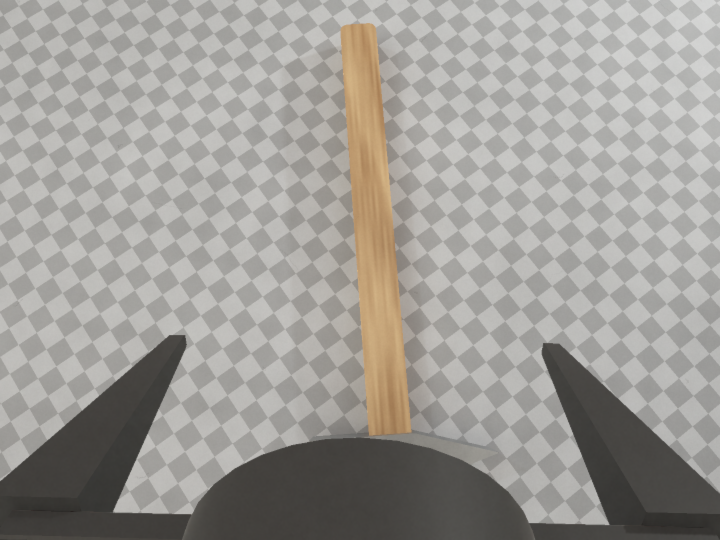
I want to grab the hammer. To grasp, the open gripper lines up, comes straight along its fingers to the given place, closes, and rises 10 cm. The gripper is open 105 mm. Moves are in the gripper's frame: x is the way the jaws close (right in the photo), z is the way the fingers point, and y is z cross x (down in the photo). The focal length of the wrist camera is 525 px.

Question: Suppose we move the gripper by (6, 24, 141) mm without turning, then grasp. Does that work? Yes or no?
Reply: No

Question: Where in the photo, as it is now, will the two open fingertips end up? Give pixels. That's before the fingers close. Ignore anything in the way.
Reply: (282, 228) and (471, 232)
